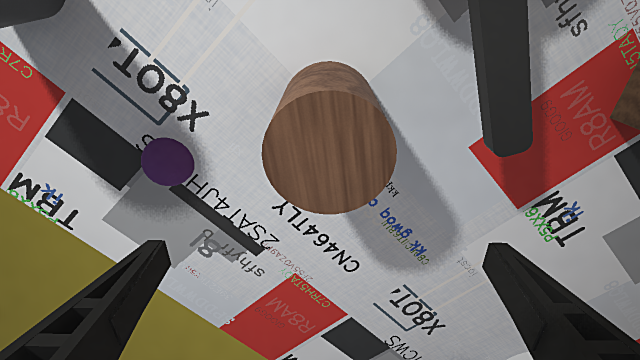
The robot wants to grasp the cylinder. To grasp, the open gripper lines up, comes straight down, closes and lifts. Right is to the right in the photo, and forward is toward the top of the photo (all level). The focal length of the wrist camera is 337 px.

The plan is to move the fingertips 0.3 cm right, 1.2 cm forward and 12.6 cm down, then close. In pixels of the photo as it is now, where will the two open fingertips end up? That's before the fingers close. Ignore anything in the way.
(265, 82) and (397, 82)

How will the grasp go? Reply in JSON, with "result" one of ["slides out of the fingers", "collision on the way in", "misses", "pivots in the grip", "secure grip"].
{"result": "slides out of the fingers"}

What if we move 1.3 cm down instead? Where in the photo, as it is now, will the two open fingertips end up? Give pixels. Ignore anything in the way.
(189, 219) and (463, 221)

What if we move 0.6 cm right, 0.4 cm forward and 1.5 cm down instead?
(213, 203) and (487, 204)

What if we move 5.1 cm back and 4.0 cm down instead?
(236, 286) and (413, 287)

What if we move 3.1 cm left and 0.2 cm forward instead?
(28, 242) and (344, 245)

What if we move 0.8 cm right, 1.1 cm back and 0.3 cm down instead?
(216, 279) and (504, 281)

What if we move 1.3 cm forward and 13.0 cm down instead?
(261, 77) and (391, 77)
